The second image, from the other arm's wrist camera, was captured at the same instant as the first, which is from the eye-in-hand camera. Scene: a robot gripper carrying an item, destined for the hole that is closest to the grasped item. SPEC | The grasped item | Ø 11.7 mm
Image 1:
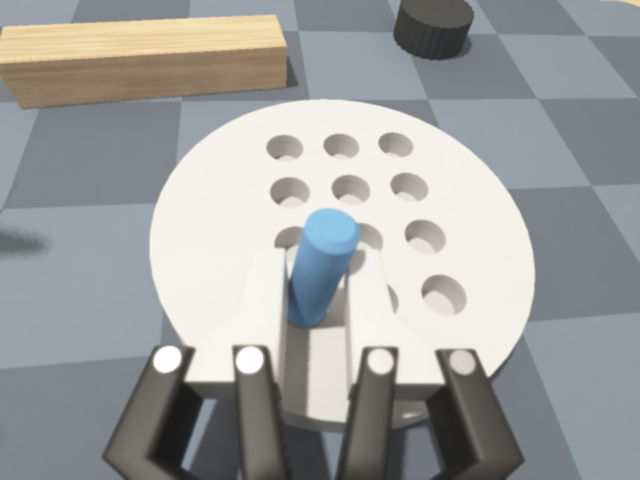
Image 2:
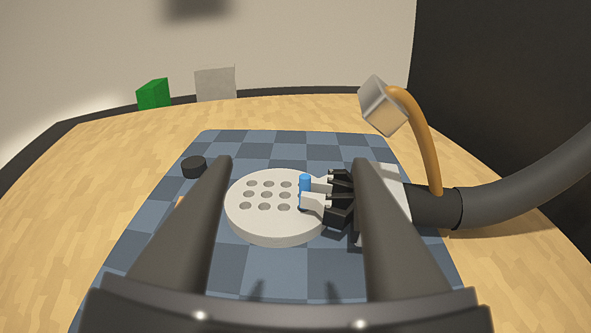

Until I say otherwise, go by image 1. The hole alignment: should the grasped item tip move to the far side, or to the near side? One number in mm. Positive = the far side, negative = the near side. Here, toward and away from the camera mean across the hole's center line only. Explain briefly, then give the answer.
Image 1: bottom at (303, 308), hole at (303, 306)
Image 2: bottom at (304, 207), hole at (303, 207)
Let g be the gap along the axis, d the offset away from image 1's camera, and s the offset to the right in image 1
s ≈ 0.2 mm
In image 1 it looks -0.7 mm out along the axis: 0.42 g + 0.91 d = -0.7
In image 2 it looks 0.5 mm out along the axis: 0.75 g + 0.13 d + 0.64 s = 0.5
Solving: g = 0.7 mm, d = -1.1 mm
Answer: 1.1
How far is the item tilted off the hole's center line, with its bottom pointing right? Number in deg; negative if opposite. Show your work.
Bottom at (303, 308)
30 mm back along its center line: (327, 245)
If it were straight, that would be at (311, 249)
The difference has a component of 15.2 px right
At about 4.72 px/mm, that's 15.2 / 4.72 = 3.2 mm
Its top leans asin(3.2 / 30) = 6° that way, so its bottom points left
Answer: -6
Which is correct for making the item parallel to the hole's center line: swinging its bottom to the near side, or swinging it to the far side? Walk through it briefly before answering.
If it were straight, the item would be seen about 25° from end-on
It's seen about 28° from end-on
Its top leans 28 - 25 = 3° to the far side, so its bottom points to the near side
Answer: Far side
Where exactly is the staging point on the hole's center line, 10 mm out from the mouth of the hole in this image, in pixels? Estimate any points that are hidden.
(305, 289)
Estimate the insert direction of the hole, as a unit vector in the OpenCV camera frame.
[-0.09, 0.56, 0.83]
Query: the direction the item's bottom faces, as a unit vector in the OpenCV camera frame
[-0.20, 0.58, 0.79]
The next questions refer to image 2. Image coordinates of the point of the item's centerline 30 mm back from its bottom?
(304, 181)
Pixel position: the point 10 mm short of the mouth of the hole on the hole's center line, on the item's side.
(303, 200)
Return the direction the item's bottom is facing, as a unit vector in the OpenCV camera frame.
[0.00, 0.90, 0.43]
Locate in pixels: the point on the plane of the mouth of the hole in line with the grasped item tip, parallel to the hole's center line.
(304, 207)
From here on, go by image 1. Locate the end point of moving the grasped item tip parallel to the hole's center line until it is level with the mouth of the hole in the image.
(303, 309)
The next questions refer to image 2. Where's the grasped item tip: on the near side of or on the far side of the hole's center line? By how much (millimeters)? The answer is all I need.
0.0 mm
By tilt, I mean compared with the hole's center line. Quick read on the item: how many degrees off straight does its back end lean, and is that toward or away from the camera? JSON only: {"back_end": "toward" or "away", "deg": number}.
{"back_end": "away", "deg": 7}
